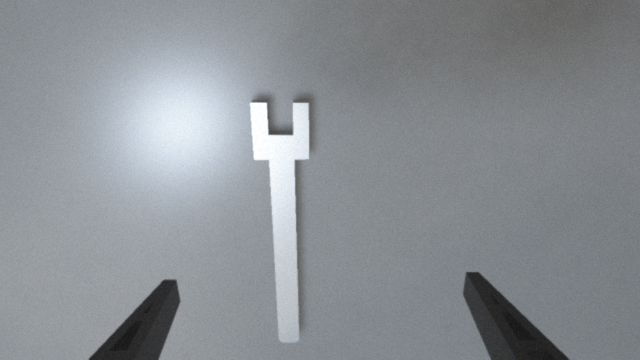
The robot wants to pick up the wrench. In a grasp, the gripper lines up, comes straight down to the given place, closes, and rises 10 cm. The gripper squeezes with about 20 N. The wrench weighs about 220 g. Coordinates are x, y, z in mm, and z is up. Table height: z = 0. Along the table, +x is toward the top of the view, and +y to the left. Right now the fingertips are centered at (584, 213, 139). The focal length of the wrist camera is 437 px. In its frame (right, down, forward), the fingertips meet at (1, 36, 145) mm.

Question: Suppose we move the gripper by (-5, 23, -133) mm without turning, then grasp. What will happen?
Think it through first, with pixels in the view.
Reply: Open fingertips: (204, 157) and (358, 154)
Their height above the table: 5 mm
Way in: clear.
The fingers overlap it by 4 mm from their tips.
Width at the pads: 33 mm
Once gripped, the pads press on it head-on.
Weight: about 220 g
Center of mass: (284, 223), 49 mm horizontally from the middle of where it's gripped
The pads can hold that.
Answer: It's held firmly, and lifts cleanly.

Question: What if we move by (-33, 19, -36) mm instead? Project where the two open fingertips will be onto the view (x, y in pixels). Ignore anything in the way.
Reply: (168, 299) and (386, 293)

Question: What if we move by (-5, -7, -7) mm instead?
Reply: (204, 289) and (474, 282)

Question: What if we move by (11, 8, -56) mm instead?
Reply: (192, 188) and (409, 182)

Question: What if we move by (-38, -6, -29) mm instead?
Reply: (223, 317) and (445, 312)

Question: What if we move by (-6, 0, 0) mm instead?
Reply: (180, 304) and (461, 297)
